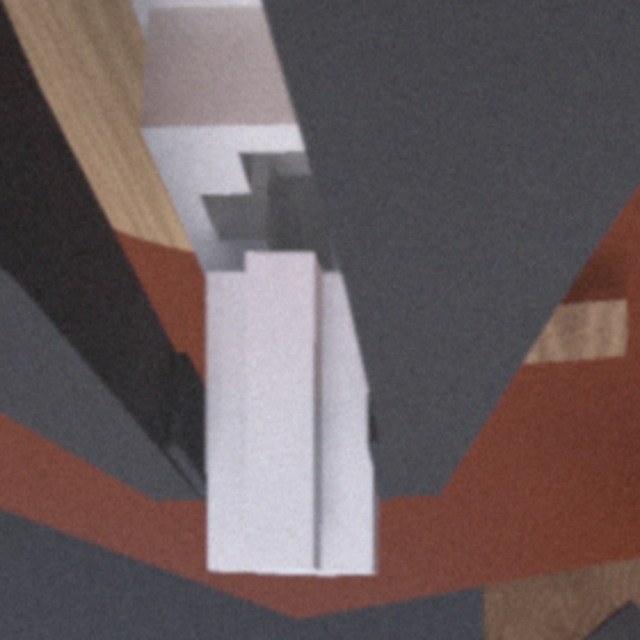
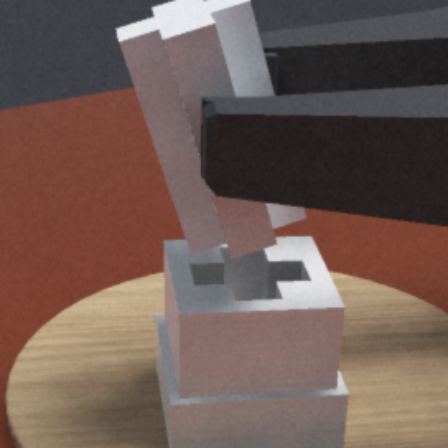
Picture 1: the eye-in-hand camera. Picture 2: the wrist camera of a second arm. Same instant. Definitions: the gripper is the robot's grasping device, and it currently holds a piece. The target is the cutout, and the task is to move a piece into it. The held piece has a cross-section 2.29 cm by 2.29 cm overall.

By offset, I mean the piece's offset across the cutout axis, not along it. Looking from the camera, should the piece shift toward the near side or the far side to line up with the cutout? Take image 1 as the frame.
Near side
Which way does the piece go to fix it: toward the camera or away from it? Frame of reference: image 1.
Toward the camera, 1 mm.
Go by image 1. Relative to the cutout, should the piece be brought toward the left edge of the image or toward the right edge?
It should be brought toward the left edge.
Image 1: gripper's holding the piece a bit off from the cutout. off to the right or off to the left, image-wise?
to the right
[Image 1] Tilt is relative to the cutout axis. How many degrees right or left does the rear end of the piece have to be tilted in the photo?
2° left.
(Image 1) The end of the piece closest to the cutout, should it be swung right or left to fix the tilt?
It should be swung right.
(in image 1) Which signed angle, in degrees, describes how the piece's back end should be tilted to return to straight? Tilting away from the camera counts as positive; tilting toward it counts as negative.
-17°
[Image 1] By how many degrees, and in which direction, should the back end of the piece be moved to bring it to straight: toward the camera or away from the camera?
17°, toward the camera
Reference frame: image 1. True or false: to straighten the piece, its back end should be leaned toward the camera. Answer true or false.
true
